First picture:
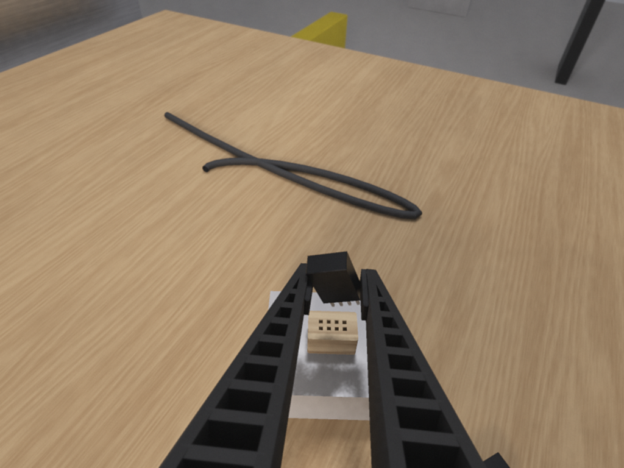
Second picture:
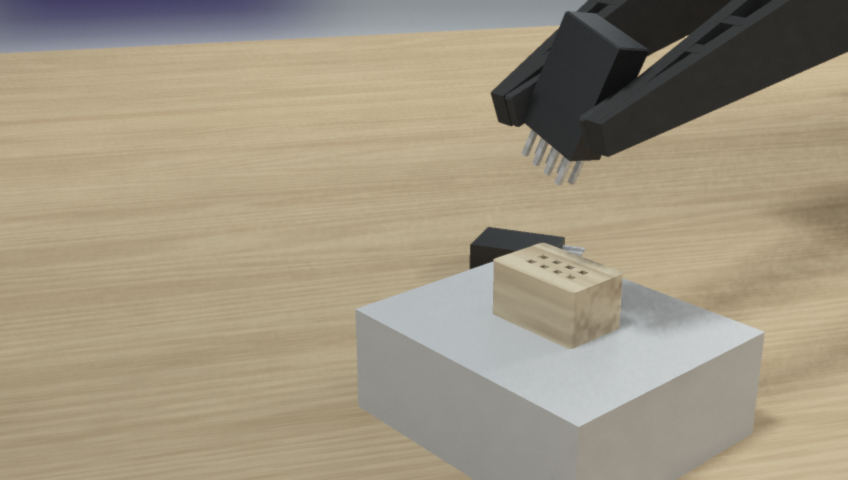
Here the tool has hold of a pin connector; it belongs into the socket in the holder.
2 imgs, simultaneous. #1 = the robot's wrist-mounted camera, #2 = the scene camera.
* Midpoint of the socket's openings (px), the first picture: [332, 325]
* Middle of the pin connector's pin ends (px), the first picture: [345, 300]
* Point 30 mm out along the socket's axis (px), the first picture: [337, 281]
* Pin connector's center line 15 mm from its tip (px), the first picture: [336, 282]
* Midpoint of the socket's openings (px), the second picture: [557, 266]
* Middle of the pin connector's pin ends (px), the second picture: [547, 168]
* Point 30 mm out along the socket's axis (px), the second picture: [563, 117]
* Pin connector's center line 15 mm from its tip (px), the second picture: [577, 100]
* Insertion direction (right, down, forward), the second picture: [0.00, 0.93, 0.36]
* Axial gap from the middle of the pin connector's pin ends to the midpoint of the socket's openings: 19 mm
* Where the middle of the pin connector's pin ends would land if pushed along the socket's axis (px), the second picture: [544, 259]
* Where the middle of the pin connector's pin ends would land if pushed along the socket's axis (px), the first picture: [342, 326]
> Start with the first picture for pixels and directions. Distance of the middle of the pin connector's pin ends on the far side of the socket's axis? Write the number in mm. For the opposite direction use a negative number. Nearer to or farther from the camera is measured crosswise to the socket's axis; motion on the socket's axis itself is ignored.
0
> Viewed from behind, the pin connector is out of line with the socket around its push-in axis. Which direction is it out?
Clockwise
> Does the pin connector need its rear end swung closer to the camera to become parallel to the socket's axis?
No
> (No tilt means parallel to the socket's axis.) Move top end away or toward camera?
away
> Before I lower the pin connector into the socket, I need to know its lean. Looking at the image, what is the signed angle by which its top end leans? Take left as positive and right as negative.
18°
